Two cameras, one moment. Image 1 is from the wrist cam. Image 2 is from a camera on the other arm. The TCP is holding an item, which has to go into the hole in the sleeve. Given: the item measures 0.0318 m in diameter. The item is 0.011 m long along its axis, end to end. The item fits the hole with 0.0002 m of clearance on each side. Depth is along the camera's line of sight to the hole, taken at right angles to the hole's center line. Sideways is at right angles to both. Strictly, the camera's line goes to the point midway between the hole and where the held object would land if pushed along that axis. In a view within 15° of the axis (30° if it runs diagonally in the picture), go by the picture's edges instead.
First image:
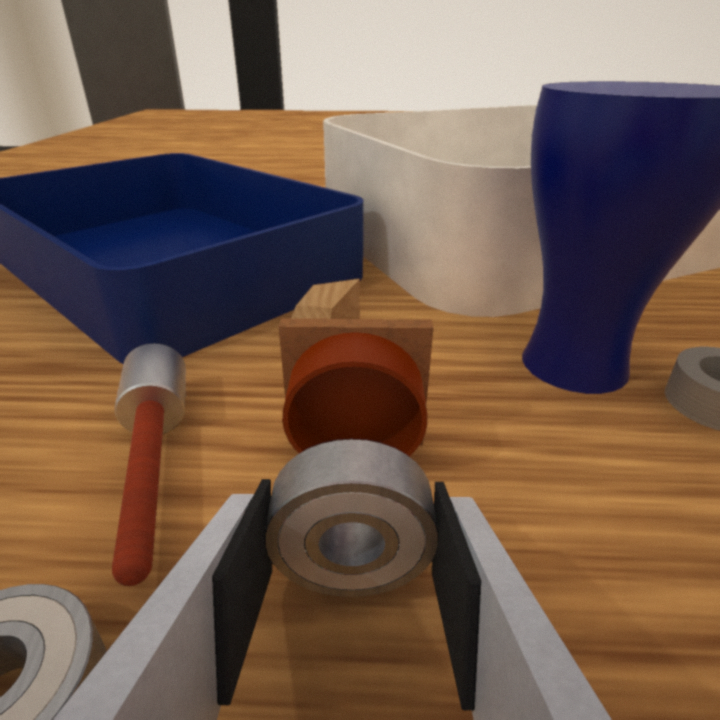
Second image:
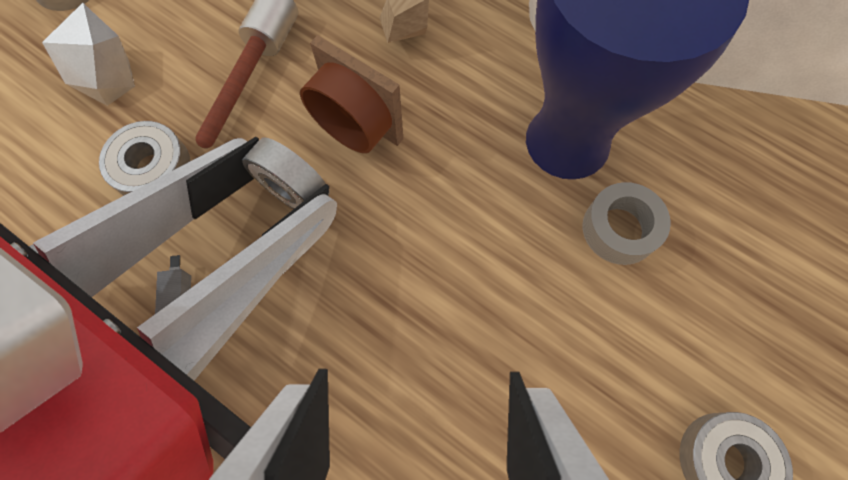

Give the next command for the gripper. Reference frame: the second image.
It's lined up and straight, so push it straight in.
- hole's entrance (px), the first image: x=354, y=422
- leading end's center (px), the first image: x=351, y=500
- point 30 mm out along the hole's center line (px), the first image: x=351, y=524
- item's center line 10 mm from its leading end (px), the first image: x=351, y=542
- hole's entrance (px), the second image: x=335, y=121
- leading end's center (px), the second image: x=295, y=167
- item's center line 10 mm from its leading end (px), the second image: x=278, y=187
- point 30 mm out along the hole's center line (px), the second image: x=285, y=178
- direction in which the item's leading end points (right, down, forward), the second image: [0.56, -0.78, 0.28]
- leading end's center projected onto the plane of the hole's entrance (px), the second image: x=335, y=121
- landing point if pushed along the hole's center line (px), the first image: x=354, y=422
